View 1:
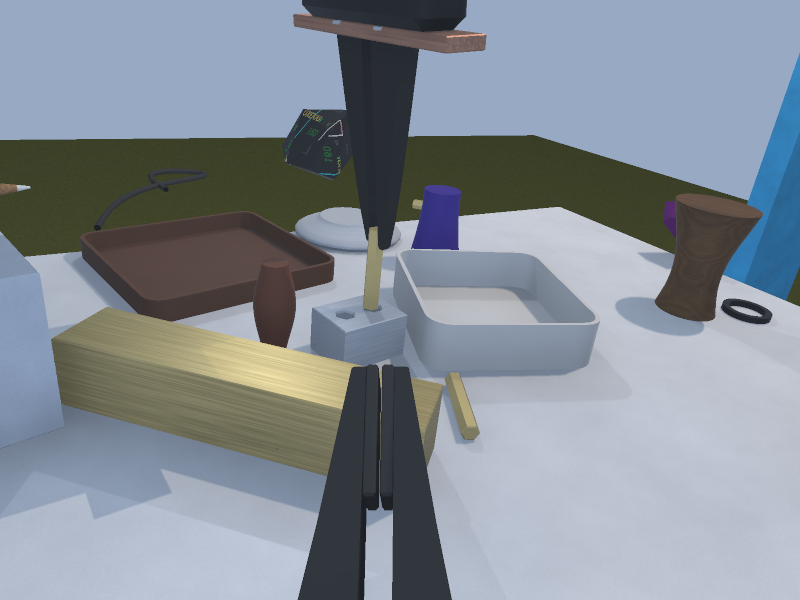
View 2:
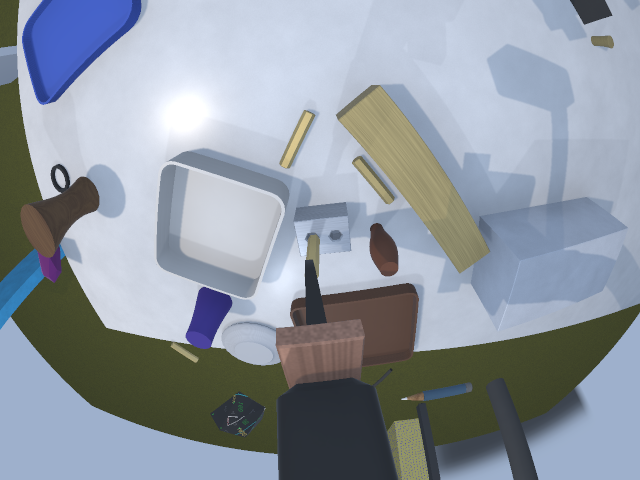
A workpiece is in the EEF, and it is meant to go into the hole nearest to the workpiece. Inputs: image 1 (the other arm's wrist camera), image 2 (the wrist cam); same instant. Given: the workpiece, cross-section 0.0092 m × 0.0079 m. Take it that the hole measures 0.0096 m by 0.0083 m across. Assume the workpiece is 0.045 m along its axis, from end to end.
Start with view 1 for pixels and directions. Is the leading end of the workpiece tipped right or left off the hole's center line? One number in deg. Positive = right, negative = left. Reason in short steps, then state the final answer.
Leading end at (370, 307)
30 mm back along its center line: (374, 256)
If it were straight, that would be at (374, 256)
The difference has a component of 0.0 px right
At about 1.9 px/mm, that's 0.0 / 1.9 = 0.0 mm
Its tail end leans asin(0.0 / 30) = 0° that way
So: 0

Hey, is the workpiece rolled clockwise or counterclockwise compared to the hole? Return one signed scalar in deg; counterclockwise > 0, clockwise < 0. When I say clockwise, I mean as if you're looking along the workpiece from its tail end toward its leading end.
-4

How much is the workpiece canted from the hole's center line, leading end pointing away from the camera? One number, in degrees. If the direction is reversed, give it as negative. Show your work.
If it were straight, the workpiece would be seen about 64° from end-on
It's seen about 64° from end-on
Its tail end leans 64 - 64 = 0°
So: 0

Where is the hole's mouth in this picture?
(372, 307)

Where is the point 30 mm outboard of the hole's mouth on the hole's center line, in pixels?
(377, 256)

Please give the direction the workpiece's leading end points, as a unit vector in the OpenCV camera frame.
[-0.10, 0.90, 0.42]

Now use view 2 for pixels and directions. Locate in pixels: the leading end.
(313, 238)

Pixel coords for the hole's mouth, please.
(312, 238)

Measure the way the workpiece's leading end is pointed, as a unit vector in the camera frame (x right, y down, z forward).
[0.01, -0.53, 0.85]

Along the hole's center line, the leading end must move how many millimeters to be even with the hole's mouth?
0.2 mm

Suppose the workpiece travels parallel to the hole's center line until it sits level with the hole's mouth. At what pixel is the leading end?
(313, 238)

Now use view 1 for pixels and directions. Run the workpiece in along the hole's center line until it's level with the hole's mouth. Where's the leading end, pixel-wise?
(370, 307)

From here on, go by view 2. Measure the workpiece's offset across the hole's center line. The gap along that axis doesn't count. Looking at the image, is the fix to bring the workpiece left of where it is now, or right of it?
The fix is to bring it left.
